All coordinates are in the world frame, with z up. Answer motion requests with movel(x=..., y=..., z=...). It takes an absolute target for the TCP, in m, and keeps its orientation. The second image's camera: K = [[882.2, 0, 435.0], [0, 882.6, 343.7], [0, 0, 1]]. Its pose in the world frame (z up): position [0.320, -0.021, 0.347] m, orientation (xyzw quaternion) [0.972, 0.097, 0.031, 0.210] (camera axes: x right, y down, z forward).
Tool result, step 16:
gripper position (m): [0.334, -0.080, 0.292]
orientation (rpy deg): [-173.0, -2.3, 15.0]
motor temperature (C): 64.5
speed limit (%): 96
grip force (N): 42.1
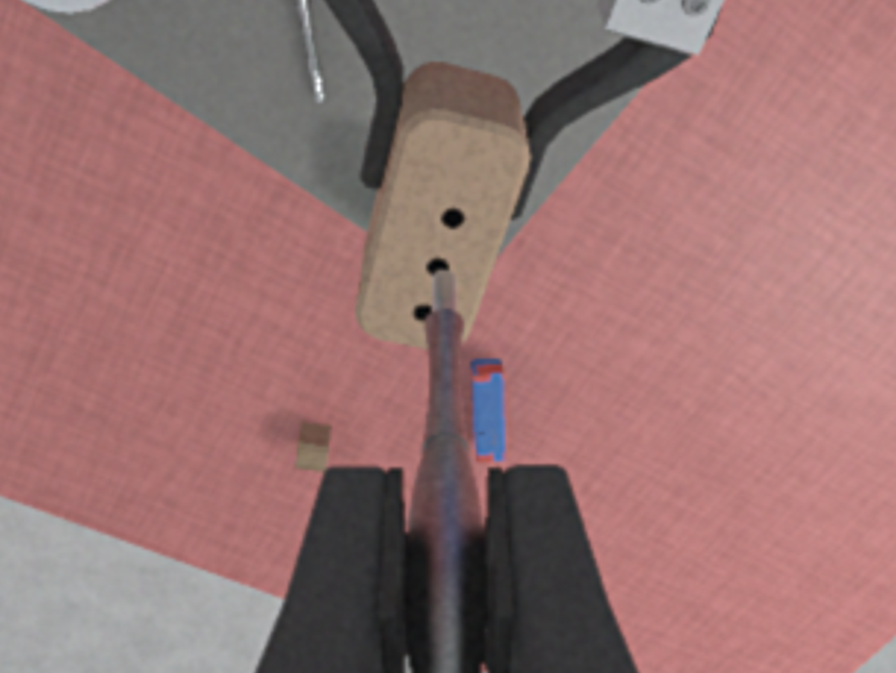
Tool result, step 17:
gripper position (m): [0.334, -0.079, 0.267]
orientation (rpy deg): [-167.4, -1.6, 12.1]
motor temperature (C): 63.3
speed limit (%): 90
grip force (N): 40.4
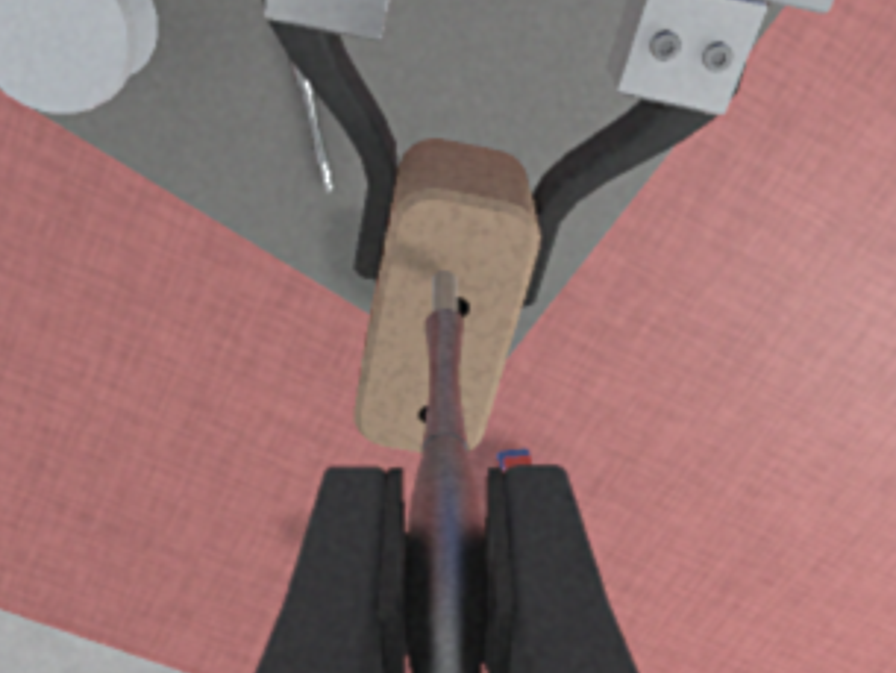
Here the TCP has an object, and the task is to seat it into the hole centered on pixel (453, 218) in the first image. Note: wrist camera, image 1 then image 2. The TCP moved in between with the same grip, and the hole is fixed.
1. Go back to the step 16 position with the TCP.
movel(x=0.334, y=-0.080, z=0.292)
